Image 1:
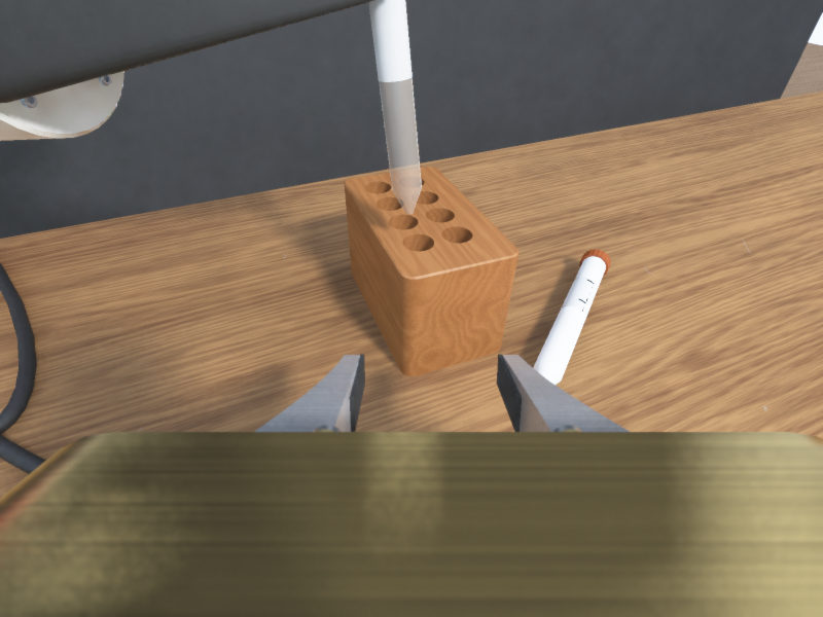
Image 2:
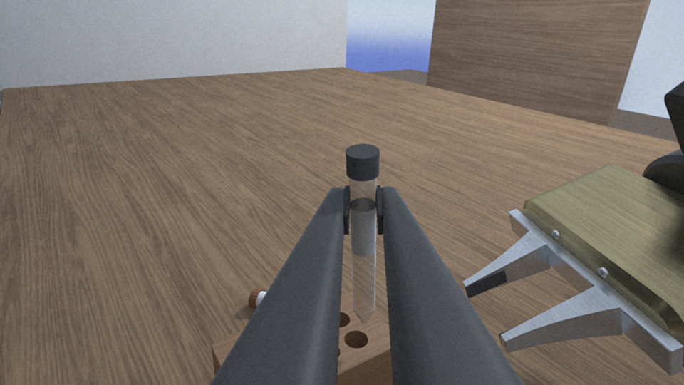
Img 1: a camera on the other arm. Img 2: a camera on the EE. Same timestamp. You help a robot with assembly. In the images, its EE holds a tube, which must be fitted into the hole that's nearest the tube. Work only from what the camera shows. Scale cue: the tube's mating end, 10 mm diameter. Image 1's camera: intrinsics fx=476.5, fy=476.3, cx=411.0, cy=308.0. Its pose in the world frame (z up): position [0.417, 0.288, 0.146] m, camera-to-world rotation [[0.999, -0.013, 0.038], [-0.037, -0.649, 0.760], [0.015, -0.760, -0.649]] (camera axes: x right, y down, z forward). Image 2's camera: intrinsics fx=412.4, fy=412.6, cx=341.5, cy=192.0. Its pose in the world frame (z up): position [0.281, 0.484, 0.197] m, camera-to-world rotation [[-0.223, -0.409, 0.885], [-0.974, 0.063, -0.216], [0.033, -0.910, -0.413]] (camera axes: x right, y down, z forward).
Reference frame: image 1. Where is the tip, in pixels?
(409, 213)
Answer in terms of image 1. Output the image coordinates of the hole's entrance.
(418, 242)
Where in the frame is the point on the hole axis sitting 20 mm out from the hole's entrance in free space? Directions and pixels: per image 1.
(419, 193)
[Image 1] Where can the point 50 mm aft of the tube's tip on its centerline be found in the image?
(392, 52)
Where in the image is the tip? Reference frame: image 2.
(364, 321)
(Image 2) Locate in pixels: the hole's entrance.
(356, 339)
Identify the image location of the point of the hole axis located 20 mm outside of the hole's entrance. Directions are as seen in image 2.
(358, 306)
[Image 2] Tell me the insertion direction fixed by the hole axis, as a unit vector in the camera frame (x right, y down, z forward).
[-0.03, 0.91, 0.41]
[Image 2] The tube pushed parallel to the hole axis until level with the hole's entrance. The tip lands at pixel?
(362, 343)
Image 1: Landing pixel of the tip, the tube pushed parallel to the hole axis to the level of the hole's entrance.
(409, 246)
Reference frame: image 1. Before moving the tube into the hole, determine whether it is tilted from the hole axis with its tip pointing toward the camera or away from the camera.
toward
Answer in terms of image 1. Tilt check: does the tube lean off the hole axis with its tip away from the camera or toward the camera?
toward
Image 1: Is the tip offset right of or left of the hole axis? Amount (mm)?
left, 3 mm
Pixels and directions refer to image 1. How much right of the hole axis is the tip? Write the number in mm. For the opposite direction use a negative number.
-3
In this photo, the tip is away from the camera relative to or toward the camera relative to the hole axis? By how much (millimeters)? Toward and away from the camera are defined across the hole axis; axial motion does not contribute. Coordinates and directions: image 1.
toward, 3 mm
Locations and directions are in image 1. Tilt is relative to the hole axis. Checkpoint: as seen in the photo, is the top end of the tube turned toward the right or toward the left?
left
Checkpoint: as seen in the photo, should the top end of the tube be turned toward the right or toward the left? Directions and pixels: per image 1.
right
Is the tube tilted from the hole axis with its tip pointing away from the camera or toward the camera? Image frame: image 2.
away
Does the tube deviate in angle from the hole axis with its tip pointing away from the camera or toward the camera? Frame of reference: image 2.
away
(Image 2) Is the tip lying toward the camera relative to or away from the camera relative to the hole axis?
toward
